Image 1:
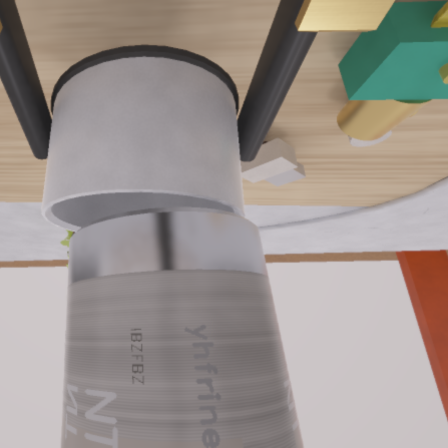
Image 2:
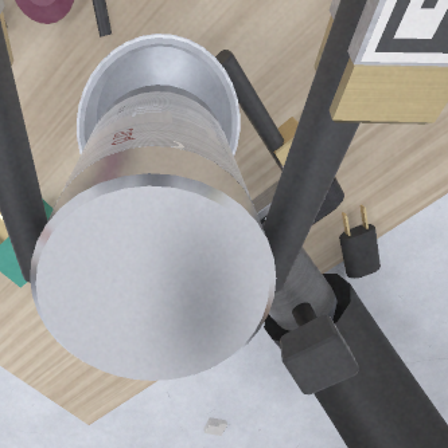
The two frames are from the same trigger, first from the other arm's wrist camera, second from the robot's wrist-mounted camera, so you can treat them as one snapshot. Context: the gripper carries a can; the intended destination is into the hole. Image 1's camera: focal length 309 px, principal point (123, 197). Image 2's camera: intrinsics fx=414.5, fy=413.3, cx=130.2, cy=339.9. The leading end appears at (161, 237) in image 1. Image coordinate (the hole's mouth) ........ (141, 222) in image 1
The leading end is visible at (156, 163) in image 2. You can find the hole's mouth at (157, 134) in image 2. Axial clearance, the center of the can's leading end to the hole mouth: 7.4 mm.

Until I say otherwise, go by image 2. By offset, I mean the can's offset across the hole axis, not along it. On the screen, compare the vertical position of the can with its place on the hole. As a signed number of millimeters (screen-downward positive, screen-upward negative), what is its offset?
+11 mm
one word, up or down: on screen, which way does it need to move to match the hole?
up
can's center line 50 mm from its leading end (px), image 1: (173, 403)
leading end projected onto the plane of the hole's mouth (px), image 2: (157, 160)
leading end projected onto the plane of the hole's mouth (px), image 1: (160, 217)
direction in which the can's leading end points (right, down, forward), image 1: [-0.03, -0.92, 0.39]
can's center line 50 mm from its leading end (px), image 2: (154, 206)
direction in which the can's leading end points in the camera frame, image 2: [0.06, -0.65, 0.76]
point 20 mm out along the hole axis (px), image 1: (140, 275)
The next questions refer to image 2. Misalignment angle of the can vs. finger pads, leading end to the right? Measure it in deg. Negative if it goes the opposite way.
0
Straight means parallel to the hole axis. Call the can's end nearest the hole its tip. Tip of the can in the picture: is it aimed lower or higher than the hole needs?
higher
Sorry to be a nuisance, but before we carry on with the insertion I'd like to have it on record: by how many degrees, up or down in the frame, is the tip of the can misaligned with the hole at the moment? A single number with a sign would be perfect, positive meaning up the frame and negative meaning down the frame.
+6°
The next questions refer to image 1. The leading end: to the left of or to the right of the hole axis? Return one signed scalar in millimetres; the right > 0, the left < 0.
7
